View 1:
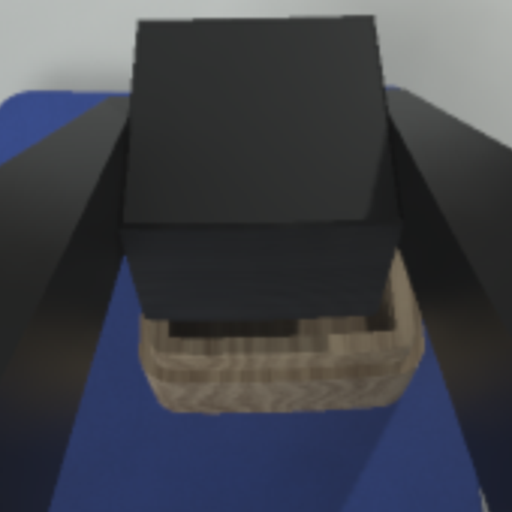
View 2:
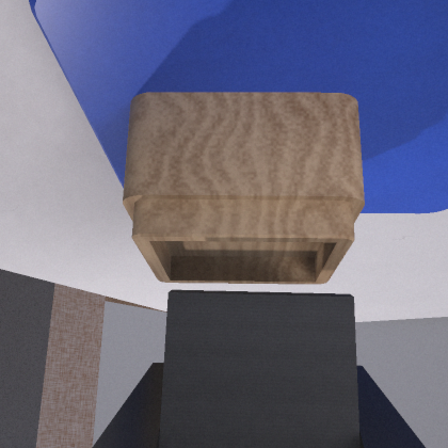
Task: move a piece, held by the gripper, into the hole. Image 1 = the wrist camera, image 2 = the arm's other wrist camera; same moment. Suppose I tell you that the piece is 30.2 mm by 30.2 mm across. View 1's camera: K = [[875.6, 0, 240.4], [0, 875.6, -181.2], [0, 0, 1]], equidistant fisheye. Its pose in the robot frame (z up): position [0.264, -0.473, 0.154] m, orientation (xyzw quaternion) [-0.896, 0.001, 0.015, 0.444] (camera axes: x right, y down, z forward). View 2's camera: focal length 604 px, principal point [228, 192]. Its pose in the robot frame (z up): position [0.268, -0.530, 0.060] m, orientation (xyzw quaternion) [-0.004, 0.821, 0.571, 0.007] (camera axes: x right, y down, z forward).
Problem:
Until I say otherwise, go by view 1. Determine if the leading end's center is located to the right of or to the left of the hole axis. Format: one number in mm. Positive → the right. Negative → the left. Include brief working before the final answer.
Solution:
Leading end at [258, 224], hole at [279, 238]
Gap along the axis ≈ 8.2 mm
Pushed straight in, it lands at [259, 247]
Its miss has a component of 20.1 px to the left
Scale that way ≈ 6.79 px/mm
Offset = 20.1 / 6.79 = 3.0 mm
Answer: -3.0
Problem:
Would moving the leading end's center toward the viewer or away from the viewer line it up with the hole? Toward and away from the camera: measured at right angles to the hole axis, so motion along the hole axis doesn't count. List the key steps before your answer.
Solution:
View 1: leading end at [258, 224], hole at [279, 238]
View 2: leading end at [258, 305], hole at [242, 263]
Let g be the gap along the axis, d the offset away from view 1's camera, and s the offset to the right in view 1
s ≈ -3.0 mm
In view 1 it looks 2.1 mm out along the axis: 0.43 g + 0.9 d + 0.02 s = 2.1
In view 2 it looks 7.6 mm out along the axis: 0.97 g + 0.24 d - 0.01 s = 7.6
Solving: g = 8.2 mm, d = -1.5 mm
Answer: away
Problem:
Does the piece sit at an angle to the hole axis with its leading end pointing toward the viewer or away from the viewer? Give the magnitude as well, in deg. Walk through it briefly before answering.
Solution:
If it were straight, the piece would be seen about 26° from end-on
It's seen about 28° from end-on
Its rear end leans 28 - 26 = 2° away from the viewer, so its leading end points toward the viewer
Answer: 2° toward
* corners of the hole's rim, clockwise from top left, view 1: [175, 152], [375, 145], [396, 330], [168, 337]
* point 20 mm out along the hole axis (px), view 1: [280, 174]
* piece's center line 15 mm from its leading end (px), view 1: [258, 170]
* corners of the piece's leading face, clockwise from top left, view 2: [172, 289], [350, 293], [326, 317], [187, 313]
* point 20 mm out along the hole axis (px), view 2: [241, 371]
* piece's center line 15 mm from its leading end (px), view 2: [257, 389]
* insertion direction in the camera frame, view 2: [0.02, -0.94, 0.35]
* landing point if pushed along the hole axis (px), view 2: [258, 262]
